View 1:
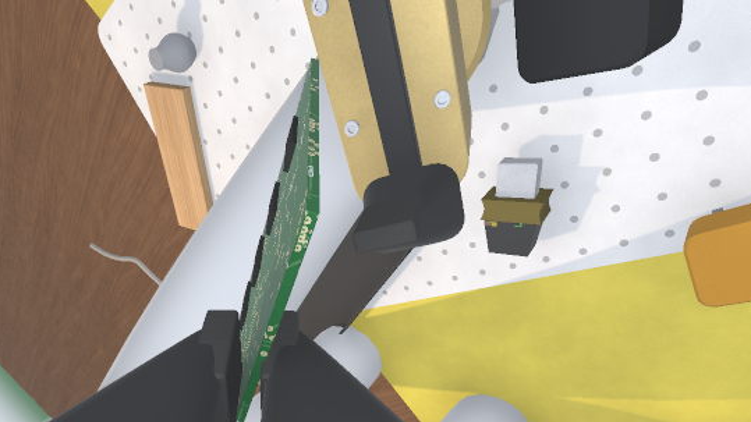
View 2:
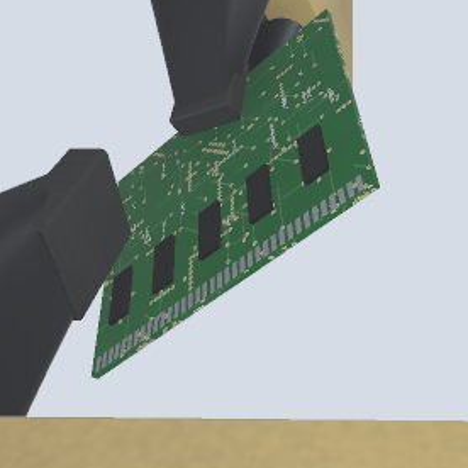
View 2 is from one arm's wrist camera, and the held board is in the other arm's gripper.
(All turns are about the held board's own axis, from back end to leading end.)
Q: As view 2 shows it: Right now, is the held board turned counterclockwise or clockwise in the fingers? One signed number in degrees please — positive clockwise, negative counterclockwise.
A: -16
